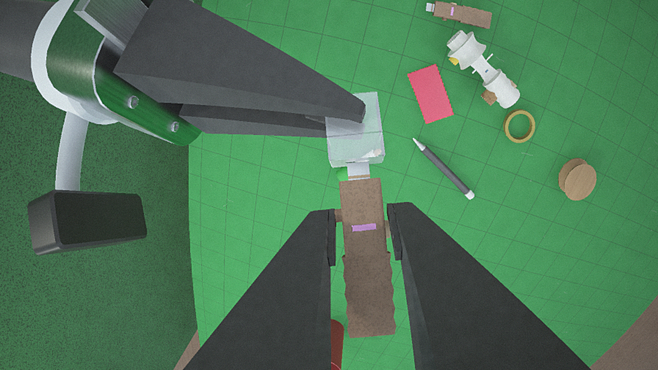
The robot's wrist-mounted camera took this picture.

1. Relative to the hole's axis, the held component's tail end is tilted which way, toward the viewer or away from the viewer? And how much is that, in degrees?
0°
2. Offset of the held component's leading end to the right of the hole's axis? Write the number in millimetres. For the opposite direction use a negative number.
0.1
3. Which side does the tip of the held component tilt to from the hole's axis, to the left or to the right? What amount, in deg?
0°
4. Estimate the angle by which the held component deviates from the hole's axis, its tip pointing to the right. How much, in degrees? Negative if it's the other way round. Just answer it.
0
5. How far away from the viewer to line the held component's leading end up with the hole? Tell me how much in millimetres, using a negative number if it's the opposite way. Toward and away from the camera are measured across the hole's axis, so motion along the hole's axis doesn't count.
-0.4
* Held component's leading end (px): [357, 162]
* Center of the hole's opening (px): [357, 161]
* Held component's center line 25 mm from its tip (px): [364, 232]
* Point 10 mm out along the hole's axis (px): [359, 189]
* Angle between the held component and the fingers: 48°
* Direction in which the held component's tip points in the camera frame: [-0.08, -0.99, 0.15]
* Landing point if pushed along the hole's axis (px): [357, 162]
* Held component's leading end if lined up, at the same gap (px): [357, 162]
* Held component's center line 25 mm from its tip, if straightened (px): [364, 232]
